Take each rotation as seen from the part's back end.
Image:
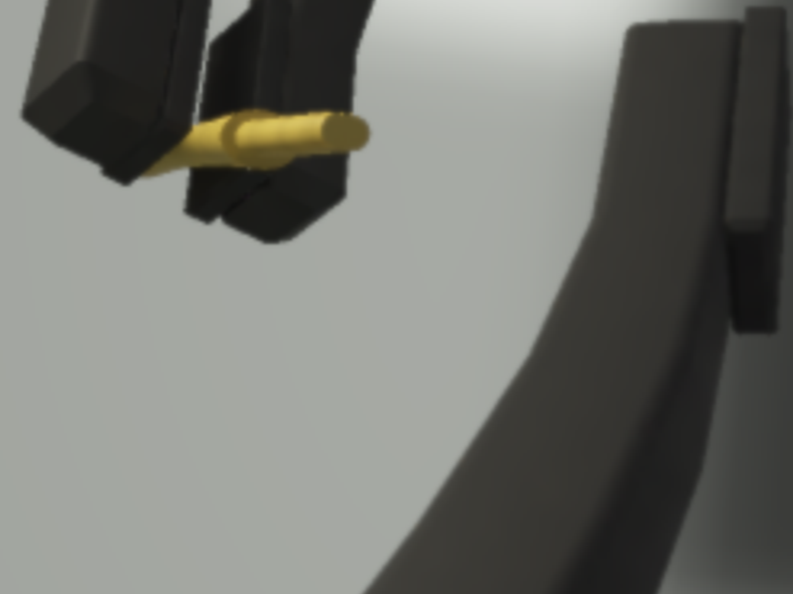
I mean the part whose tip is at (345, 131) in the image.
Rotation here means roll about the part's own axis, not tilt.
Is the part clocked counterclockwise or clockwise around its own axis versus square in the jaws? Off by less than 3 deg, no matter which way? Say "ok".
clockwise
